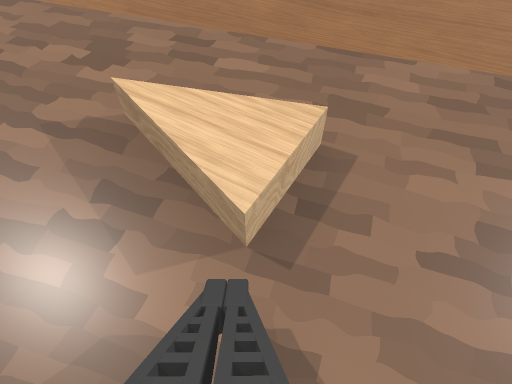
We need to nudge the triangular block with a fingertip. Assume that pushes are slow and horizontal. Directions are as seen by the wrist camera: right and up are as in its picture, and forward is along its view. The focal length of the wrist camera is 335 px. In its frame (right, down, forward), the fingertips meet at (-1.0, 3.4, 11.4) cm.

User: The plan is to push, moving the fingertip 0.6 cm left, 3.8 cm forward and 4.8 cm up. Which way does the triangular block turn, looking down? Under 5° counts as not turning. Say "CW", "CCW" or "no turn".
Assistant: CCW
